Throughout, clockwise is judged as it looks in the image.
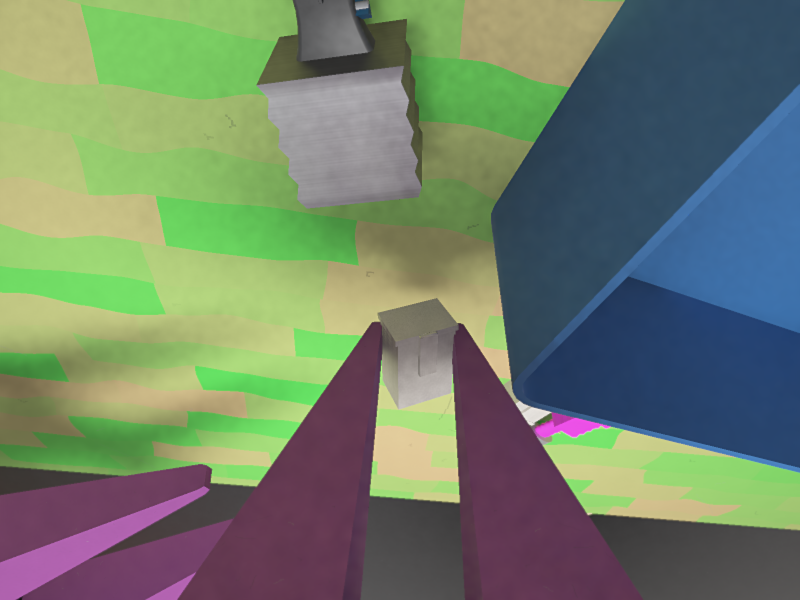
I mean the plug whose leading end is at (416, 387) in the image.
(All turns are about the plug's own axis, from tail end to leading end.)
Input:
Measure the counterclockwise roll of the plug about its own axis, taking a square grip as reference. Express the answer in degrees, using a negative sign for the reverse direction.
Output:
24.4
